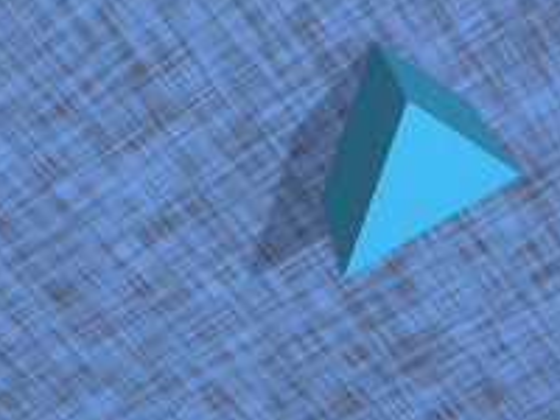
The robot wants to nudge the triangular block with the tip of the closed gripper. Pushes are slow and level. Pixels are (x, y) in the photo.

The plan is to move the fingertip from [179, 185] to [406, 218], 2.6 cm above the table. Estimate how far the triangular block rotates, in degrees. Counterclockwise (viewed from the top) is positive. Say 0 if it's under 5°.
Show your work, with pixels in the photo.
In the photo, it goes mostly right.
The center of mass is at [404, 149]. Projected to the push's height, it's at [410, 162].
The push's line passes below the center of mass.
Pushing right, below the center of mass, turns it counterclockwise.
Answer: 55
